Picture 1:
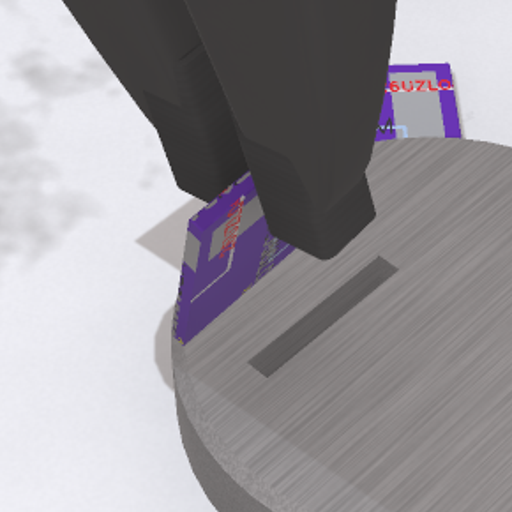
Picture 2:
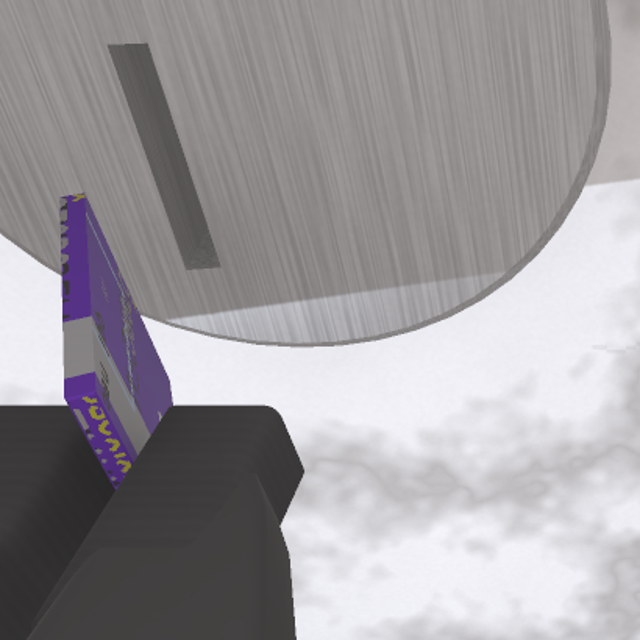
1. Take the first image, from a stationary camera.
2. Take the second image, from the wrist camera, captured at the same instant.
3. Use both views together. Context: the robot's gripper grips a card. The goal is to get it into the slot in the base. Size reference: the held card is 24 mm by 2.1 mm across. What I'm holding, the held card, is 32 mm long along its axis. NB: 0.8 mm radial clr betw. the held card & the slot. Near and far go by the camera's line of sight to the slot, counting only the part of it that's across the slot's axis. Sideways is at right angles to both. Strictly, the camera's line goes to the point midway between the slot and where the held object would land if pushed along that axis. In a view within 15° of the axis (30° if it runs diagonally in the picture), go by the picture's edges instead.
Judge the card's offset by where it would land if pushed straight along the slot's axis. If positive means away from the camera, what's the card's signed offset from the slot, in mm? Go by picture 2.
+11 mm

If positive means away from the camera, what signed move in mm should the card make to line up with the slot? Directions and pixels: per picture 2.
-11 mm

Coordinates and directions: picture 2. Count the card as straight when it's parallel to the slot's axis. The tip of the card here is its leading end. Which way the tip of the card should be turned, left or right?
It should be turned to the right.
